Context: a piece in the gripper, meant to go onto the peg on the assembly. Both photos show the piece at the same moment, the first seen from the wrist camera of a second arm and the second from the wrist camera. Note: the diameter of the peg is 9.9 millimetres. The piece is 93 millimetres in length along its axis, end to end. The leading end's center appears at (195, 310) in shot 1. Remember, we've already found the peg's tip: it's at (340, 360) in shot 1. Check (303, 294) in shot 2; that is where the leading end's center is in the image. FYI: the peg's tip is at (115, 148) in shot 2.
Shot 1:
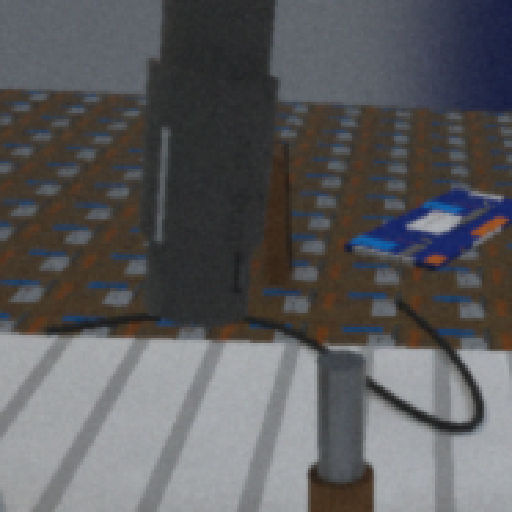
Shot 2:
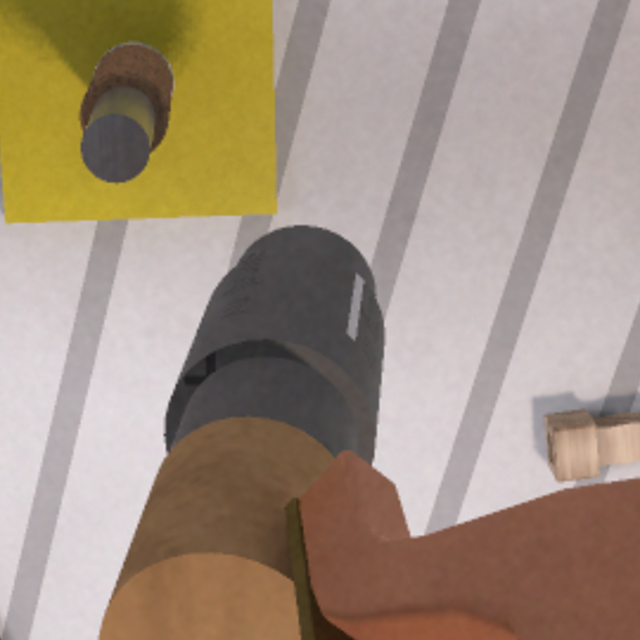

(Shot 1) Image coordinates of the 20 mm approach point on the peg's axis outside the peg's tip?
(340, 264)
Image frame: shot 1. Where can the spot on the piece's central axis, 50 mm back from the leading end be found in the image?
(215, 58)
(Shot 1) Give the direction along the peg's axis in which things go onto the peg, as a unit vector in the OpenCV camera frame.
[-0.05, 0.88, 0.47]
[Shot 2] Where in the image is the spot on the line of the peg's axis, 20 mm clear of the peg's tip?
(107, 178)
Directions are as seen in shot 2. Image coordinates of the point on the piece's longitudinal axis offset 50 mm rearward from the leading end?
(267, 445)
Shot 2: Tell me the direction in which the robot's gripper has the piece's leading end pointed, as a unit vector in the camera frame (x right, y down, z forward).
[0.14, -0.40, 0.91]
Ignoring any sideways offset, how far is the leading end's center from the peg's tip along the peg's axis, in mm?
4.1 mm
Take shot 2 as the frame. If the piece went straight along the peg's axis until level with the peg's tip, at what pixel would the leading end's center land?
(301, 286)
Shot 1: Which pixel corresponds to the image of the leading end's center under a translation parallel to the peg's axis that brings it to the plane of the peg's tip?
(196, 328)
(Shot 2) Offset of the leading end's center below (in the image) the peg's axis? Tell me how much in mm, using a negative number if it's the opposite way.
20.3
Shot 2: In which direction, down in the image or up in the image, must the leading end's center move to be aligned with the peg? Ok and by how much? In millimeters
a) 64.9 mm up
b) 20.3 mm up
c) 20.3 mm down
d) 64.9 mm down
b
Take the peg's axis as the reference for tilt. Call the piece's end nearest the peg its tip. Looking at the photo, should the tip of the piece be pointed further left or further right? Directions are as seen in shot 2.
It should be pointed further left.
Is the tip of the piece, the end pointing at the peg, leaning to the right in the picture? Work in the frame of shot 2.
Yes
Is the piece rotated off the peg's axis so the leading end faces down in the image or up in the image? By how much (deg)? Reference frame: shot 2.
Up, 4 degrees
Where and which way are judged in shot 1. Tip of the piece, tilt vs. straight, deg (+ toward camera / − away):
5°
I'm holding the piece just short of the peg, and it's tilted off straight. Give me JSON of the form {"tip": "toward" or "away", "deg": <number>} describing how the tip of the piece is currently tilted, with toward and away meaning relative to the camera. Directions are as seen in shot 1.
{"tip": "toward", "deg": 5}
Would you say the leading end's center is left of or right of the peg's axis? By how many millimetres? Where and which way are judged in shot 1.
Left, 28.7 mm
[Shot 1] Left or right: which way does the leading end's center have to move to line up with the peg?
Right
